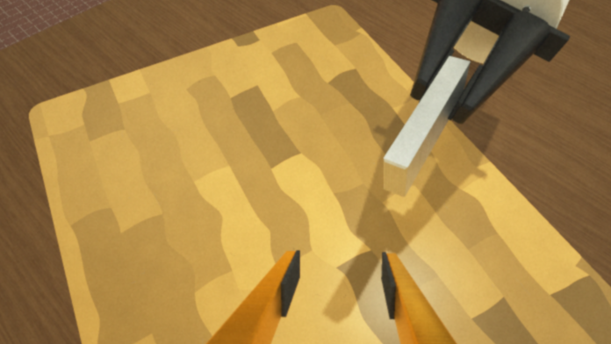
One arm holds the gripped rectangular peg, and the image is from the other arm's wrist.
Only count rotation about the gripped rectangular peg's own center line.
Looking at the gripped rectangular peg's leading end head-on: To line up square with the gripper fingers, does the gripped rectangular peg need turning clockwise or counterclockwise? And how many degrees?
Clockwise, 16°

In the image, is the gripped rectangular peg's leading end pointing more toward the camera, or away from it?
Toward

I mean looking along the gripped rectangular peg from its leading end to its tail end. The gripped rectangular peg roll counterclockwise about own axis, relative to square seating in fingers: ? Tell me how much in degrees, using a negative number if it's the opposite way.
16
